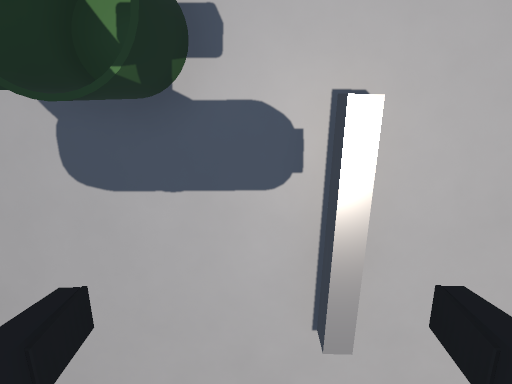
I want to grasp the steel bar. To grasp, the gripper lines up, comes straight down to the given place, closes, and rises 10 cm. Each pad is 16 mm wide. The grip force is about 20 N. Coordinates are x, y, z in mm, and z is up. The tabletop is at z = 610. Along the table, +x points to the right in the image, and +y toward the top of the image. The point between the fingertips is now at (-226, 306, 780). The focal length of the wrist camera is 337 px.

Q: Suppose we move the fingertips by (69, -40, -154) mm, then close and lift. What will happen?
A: It's held firmly, and lifts cleanly.
